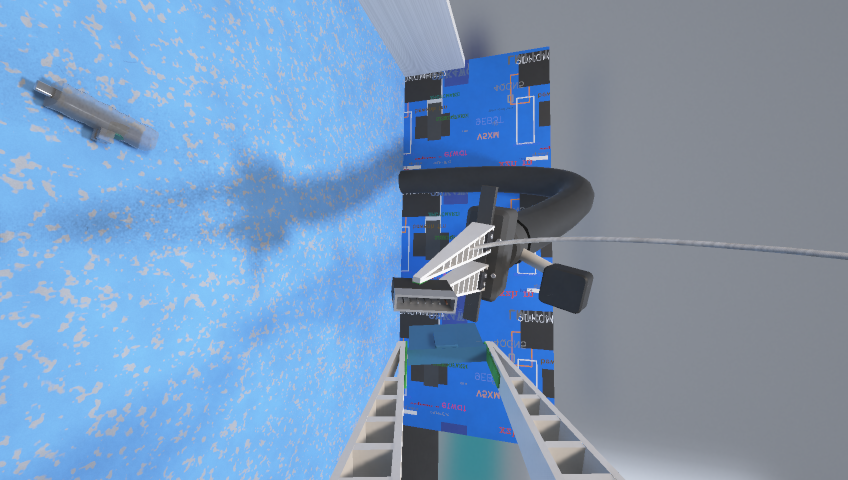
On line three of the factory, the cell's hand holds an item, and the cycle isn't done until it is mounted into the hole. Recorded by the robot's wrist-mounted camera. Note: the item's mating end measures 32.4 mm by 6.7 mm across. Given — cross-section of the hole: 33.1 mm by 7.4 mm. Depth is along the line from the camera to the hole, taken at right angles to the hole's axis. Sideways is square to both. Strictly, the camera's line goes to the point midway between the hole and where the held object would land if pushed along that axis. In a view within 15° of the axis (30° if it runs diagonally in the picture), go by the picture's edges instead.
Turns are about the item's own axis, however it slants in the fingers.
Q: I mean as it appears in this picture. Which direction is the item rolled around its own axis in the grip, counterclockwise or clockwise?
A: Counterclockwise
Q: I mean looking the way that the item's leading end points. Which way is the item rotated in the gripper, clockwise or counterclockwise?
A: Counterclockwise
